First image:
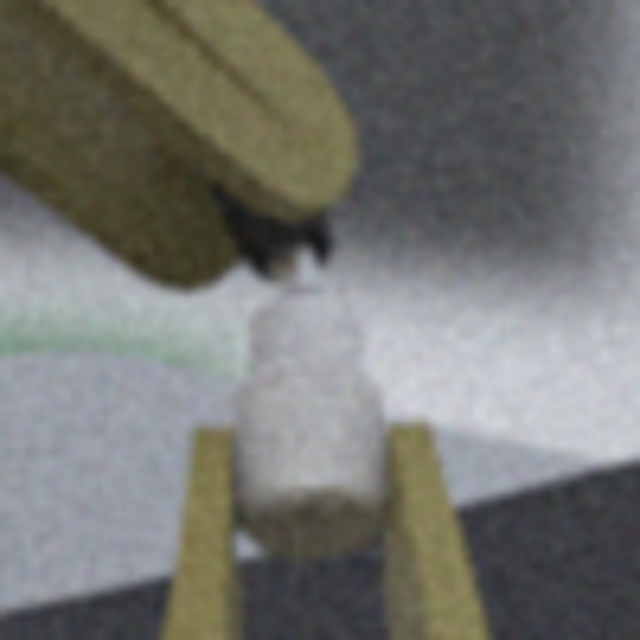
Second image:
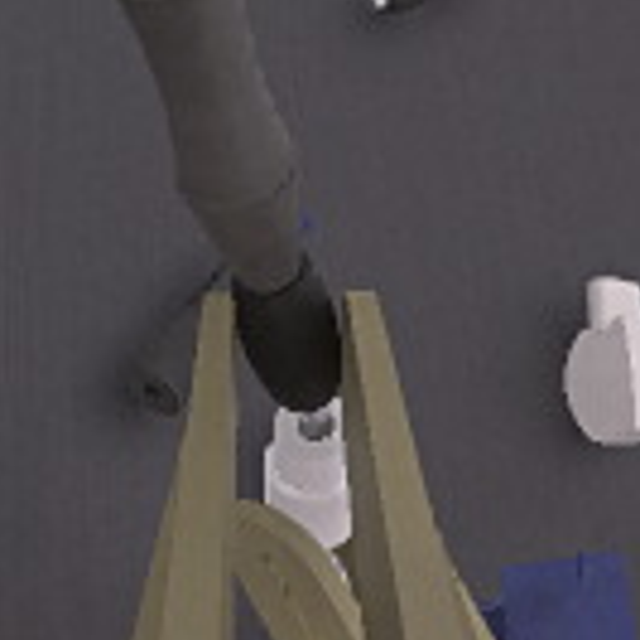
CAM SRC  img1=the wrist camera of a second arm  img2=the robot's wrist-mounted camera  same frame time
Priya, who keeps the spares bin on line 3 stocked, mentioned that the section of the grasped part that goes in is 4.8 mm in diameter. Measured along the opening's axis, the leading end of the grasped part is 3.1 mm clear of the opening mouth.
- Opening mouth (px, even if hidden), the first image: (306, 326)
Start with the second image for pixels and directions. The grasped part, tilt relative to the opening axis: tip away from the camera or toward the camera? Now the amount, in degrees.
Away, 7°
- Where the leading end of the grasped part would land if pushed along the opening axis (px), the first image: (306, 327)
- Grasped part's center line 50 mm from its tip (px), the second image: (239, 176)
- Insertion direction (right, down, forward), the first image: [0.02, 0.76, -0.65]
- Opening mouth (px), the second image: (315, 425)
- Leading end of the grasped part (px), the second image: (315, 411)
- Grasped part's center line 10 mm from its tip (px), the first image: (284, 234)
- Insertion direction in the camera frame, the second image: [-0.01, 0.81, 0.58]
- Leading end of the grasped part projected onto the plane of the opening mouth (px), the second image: (314, 424)
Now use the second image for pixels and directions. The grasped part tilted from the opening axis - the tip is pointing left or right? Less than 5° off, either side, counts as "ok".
Right
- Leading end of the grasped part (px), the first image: (305, 303)
